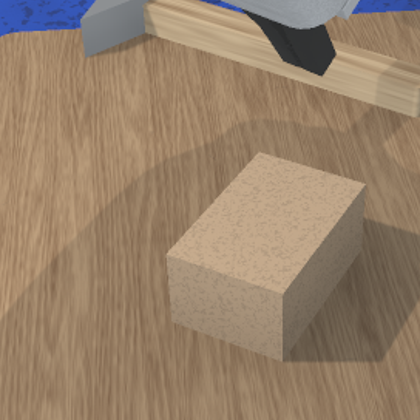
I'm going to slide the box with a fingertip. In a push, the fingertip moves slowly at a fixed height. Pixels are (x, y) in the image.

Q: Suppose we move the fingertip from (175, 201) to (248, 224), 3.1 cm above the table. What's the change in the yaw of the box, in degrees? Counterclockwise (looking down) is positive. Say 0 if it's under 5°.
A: 0
